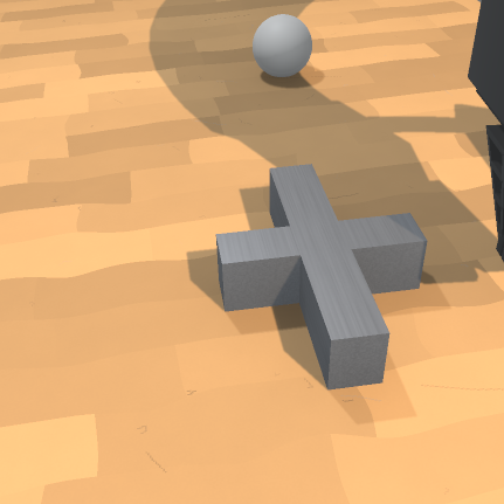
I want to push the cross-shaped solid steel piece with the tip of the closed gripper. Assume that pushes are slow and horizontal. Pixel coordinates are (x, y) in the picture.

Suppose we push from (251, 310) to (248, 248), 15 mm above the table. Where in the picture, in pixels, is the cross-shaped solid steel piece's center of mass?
(318, 261)

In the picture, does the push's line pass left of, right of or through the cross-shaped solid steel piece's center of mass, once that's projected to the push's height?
Left of it

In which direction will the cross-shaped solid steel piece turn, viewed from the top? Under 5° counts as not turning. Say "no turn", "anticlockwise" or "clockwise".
clockwise
